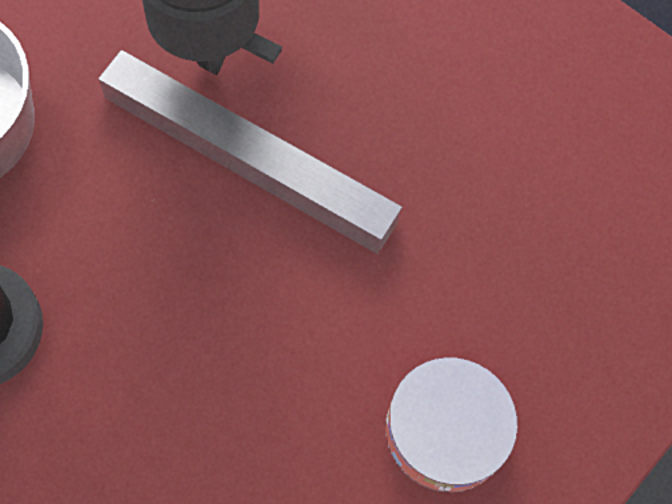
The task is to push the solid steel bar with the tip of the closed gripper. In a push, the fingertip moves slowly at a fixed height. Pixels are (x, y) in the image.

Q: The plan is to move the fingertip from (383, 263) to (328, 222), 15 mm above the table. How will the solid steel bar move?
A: It slides along with almost no turn.
